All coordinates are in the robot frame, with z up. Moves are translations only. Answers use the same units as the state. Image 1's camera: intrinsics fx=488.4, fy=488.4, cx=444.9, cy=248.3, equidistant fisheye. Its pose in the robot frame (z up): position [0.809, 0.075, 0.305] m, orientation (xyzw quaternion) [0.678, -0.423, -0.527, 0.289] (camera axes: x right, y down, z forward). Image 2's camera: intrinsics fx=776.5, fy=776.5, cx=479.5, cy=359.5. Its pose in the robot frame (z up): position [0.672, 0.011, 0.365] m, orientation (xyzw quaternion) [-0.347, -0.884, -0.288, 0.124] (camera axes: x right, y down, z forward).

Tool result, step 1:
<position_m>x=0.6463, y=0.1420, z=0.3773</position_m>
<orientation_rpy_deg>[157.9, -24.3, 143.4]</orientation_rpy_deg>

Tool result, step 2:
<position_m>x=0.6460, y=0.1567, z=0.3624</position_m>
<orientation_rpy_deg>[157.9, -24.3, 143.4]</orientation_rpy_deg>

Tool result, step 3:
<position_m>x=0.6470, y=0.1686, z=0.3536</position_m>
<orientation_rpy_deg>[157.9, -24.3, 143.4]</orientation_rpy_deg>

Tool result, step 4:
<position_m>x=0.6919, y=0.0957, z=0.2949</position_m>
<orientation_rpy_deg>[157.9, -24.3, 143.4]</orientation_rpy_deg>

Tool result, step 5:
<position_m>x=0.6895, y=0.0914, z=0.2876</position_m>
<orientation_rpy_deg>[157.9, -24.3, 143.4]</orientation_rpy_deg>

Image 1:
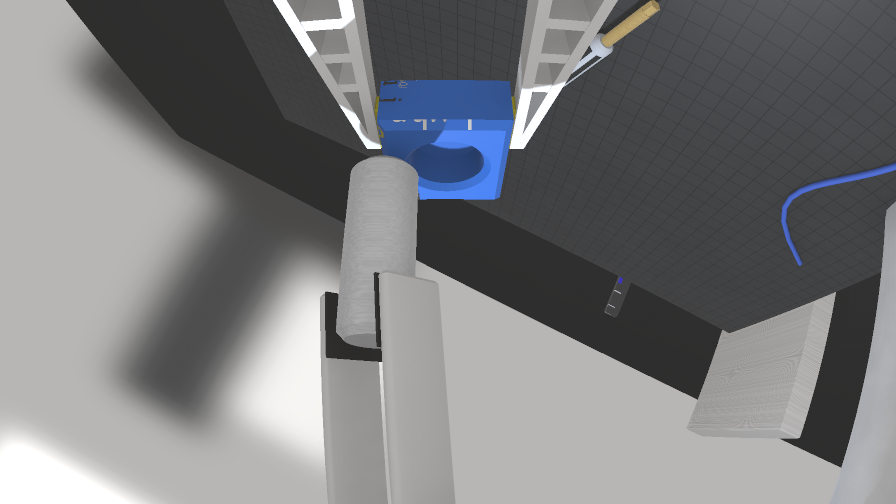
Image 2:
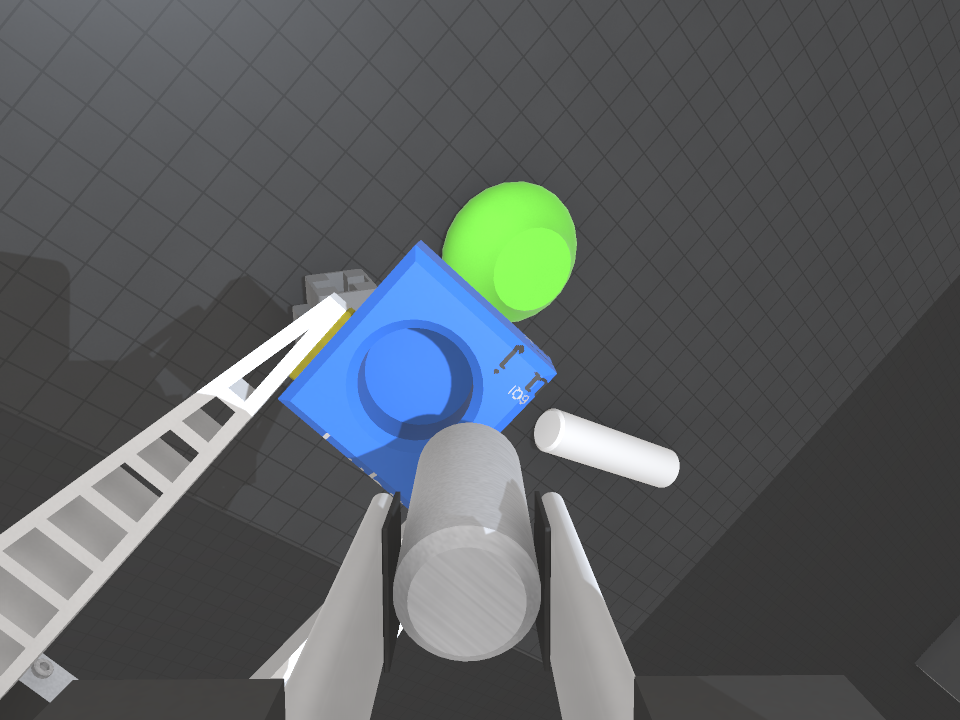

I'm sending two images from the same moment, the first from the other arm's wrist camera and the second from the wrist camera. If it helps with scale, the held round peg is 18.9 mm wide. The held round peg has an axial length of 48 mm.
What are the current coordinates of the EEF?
x=0.6895, y=0.0914, z=0.2876

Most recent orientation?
[157.9, -24.3, 143.4]
